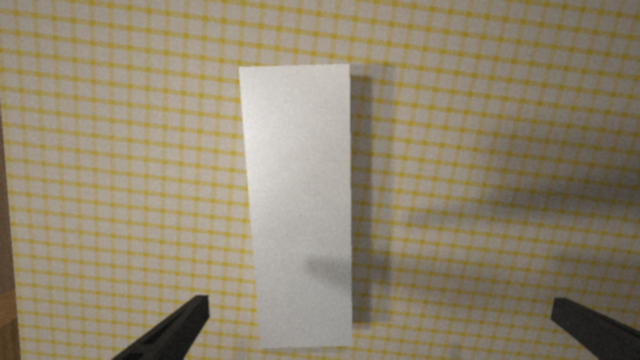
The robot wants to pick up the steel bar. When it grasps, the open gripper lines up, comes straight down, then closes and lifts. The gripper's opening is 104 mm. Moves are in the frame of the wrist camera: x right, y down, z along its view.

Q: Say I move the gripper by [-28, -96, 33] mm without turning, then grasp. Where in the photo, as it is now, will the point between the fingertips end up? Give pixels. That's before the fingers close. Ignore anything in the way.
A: [298, 50]

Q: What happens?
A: The fingers miss it, and close on air.
